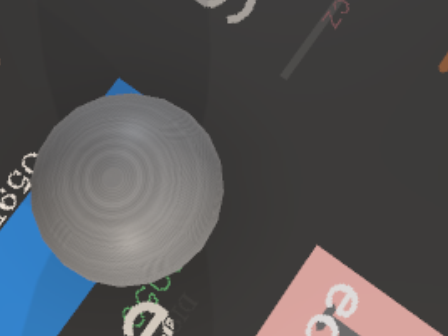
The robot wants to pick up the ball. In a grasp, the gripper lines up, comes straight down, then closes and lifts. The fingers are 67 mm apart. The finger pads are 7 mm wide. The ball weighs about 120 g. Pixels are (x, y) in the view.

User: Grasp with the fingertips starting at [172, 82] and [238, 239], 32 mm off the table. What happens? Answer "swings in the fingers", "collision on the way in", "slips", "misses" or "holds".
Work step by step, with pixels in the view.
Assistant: Way in: clear.
The fingers overlap it by 27 mm from their tips.
They meet a corner or a slope.
That's too steep for friction to hold.
Answer: slips
